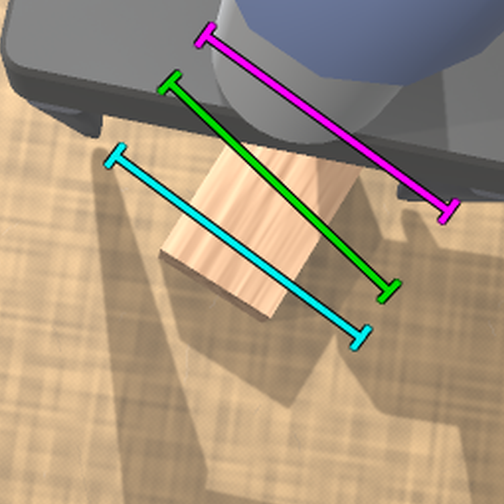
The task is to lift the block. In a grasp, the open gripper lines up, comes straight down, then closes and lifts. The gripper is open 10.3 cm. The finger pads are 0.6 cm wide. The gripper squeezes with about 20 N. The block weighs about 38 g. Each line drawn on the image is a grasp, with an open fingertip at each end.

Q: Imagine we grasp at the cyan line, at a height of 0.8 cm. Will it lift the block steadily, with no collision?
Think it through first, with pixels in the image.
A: Open fingertips: (115, 155) and (360, 337)
Way in: clear.
The fingers overlap it by 1.6 cm from their tips.
Width at the pads: 4.2 cm
Once gripped, the pads press on it about 5° from head-on.
Weight: about 38 g
Center of mass: (262, 207), 1.5 cm horizontally from the middle of where it's gripped
The pads can hold that.
Answer: Yes.
